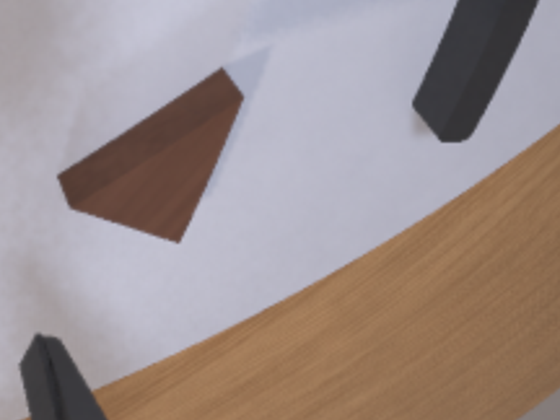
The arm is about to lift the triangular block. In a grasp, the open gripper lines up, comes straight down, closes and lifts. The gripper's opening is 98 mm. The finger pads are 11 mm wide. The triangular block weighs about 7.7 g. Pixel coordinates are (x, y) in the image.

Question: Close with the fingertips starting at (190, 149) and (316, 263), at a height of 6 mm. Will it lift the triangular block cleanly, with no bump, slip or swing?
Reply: No
